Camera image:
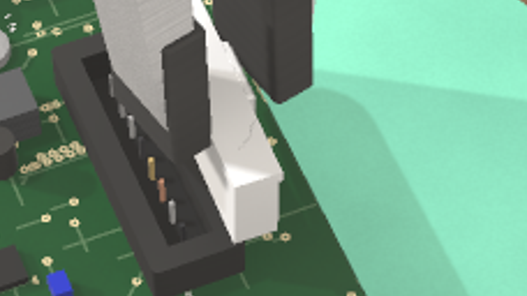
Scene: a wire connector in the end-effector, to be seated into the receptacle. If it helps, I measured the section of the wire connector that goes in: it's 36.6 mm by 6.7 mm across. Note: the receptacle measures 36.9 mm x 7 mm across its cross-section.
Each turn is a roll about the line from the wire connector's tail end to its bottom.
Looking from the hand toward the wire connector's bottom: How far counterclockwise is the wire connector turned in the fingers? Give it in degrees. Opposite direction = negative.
-15

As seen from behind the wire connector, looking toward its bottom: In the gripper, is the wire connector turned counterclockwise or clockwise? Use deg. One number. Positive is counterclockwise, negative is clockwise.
-15

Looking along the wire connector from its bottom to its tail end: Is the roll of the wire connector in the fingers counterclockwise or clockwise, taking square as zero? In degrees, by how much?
Counterclockwise, 15°

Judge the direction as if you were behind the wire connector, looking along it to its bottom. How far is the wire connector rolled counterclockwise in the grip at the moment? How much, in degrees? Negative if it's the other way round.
-15
